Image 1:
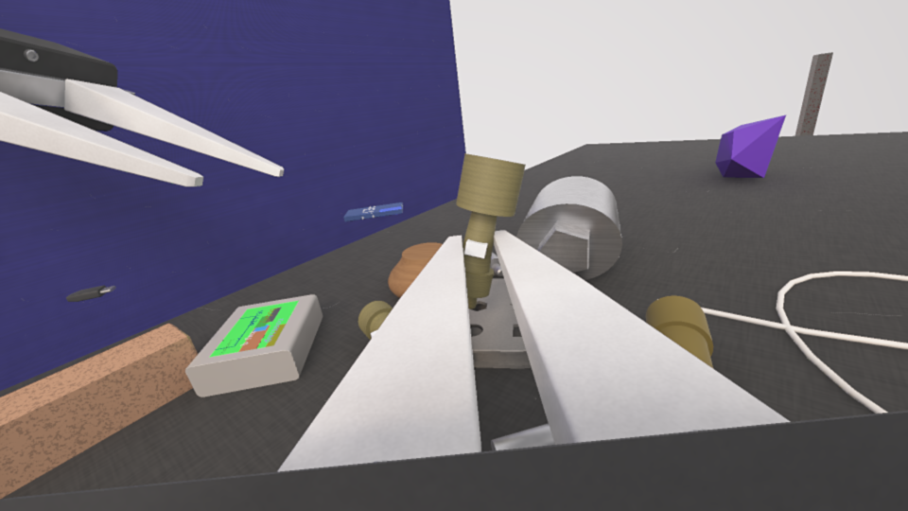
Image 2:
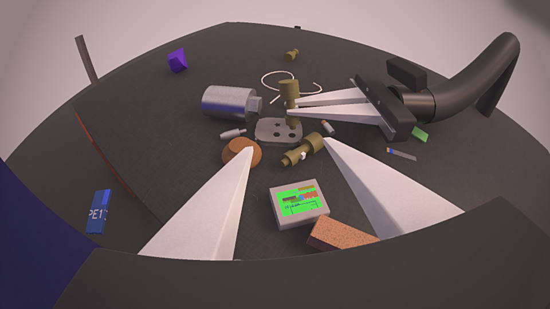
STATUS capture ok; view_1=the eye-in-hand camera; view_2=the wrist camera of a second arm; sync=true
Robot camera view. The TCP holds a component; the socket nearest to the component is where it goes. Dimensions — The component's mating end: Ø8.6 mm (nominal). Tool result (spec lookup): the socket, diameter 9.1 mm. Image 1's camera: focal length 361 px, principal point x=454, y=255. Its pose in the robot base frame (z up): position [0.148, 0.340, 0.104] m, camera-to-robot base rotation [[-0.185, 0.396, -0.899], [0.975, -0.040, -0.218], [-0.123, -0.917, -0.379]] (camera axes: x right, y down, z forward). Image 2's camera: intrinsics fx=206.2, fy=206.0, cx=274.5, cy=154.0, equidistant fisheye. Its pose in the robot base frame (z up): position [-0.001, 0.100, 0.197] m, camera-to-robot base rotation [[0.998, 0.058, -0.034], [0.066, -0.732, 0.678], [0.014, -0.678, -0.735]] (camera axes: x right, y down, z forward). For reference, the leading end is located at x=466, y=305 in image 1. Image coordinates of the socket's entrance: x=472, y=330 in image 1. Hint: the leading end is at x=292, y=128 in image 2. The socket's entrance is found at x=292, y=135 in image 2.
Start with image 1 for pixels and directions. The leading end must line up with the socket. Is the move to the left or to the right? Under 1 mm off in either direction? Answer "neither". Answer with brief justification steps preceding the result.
Leading end at x=466, y=305, socket at x=472, y=330
Gap along the axis ≈ 13.4 mm
Pushed straight in, it lands at x=469, y=330
Its miss has a component of 3.0 px to the left
Scale that way ≈ 2.18 px/mm
Offset = 3.0 / 2.18 = 1.4 mm
Answer: right
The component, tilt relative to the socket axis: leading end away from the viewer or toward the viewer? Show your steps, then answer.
If it were straight, the component would be seen about 60° from end-on
It's seen about 66° from end-on
Its upper end leans 66 - 60 = 6° away from the viewer, so its leading end points toward the viewer
Answer: toward
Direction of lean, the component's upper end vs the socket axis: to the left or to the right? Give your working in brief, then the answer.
Leading end at x=466, y=305
50 mm back along its center line: x=488, y=193
If it were straight, that would be at x=452, y=194
The difference has a component of 36.8 px to the right
At about 2.51 px/mm, that's 36.8 / 2.51 = 14.7 mm
Its upper end leans asin(14.7 / 50) = 17° that way, so its leading end points to the left
Answer: right
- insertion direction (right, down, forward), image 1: [0.12, 0.92, 0.38]
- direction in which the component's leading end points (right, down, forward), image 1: [-0.17, 0.94, 0.28]
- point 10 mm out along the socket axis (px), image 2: x=292, y=129
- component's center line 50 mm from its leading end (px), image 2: x=289, y=91
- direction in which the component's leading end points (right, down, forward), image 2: [0.12, 0.85, 0.51]
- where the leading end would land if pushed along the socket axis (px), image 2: x=292, y=136
